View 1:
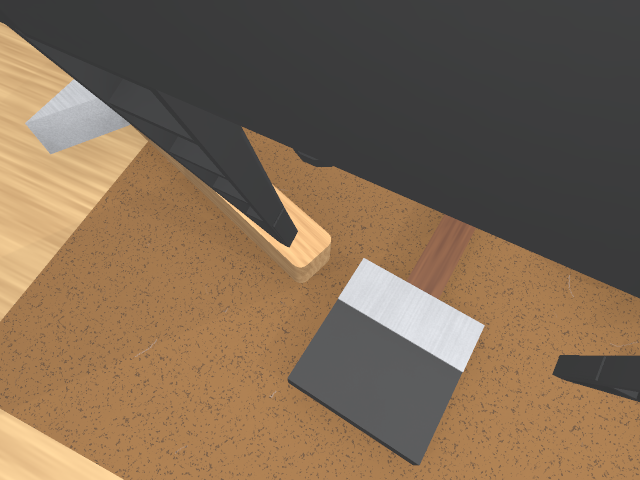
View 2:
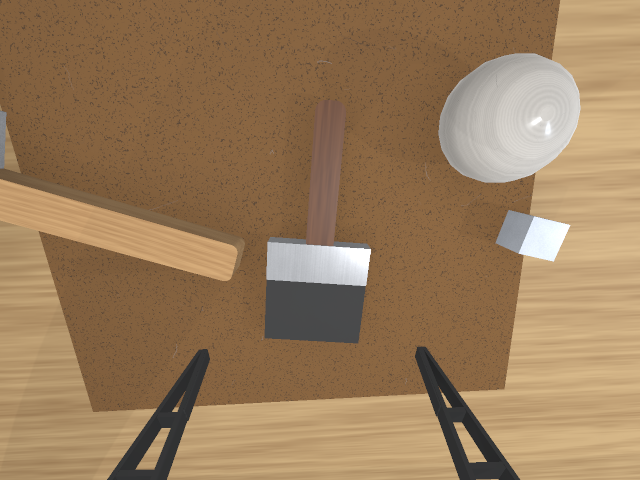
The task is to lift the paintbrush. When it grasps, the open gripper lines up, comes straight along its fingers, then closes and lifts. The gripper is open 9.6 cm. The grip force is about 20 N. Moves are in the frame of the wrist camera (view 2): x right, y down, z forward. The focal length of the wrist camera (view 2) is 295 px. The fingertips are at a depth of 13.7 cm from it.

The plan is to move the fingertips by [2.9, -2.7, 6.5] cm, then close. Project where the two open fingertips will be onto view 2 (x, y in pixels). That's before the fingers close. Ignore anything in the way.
[287, 277] and [427, 276]

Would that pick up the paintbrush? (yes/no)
no

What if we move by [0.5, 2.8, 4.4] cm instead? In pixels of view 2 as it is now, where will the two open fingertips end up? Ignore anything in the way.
[243, 372] and [400, 370]

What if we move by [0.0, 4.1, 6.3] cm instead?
[244, 379] and [385, 377]

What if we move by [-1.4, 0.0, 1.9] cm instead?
[195, 340] and [377, 338]

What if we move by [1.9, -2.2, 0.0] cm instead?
[249, 306] and [455, 304]
